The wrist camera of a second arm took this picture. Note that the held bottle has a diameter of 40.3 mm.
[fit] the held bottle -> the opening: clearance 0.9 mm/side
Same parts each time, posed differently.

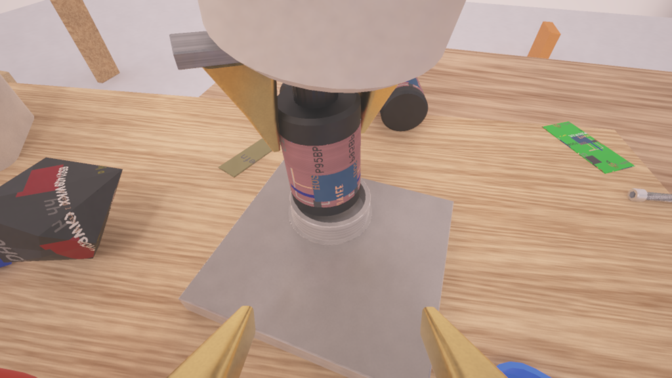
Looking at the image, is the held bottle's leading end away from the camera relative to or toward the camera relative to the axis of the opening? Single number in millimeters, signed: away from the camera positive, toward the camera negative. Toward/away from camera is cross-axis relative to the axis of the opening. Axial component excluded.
+1
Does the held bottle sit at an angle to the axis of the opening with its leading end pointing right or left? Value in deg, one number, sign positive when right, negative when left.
+3
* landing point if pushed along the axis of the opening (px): (326, 193)
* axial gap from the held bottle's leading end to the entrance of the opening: 1 mm

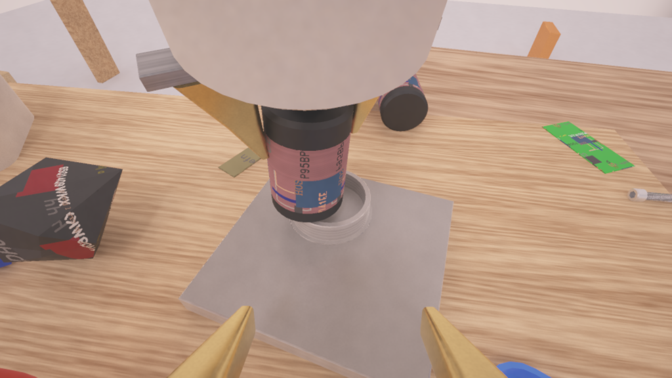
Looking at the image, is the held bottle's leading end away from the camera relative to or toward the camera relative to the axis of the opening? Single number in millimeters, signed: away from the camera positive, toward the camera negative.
-4
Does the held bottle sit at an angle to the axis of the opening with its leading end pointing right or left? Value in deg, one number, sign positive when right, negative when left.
-4
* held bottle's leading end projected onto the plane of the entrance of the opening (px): (308, 201)
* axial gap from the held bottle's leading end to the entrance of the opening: 3 mm

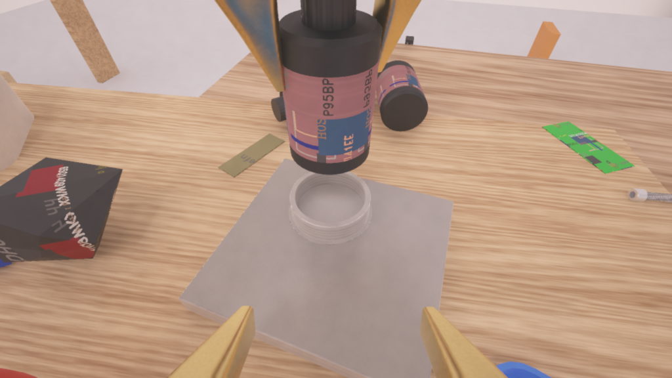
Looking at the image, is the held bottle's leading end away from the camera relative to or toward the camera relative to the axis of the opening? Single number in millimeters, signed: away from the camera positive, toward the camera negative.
0
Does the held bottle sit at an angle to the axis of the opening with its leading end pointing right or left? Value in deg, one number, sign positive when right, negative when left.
0
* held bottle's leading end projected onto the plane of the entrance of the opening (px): (330, 194)
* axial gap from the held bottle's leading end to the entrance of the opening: 33 mm

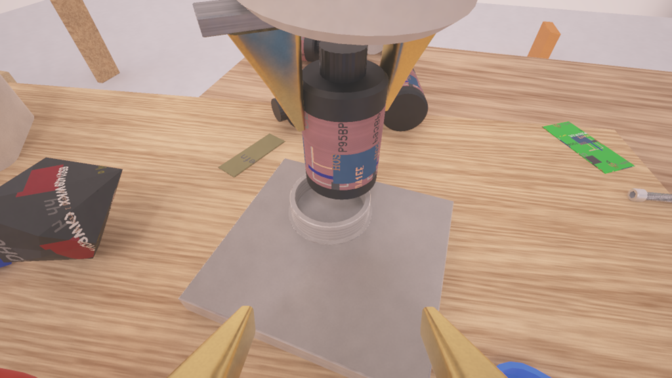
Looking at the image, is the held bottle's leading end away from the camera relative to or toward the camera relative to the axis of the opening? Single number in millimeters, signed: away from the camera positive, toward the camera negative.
+4
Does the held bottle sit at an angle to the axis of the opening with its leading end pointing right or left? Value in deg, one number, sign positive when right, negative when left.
0
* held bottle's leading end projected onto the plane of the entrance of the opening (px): (341, 189)
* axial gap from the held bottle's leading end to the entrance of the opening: 11 mm
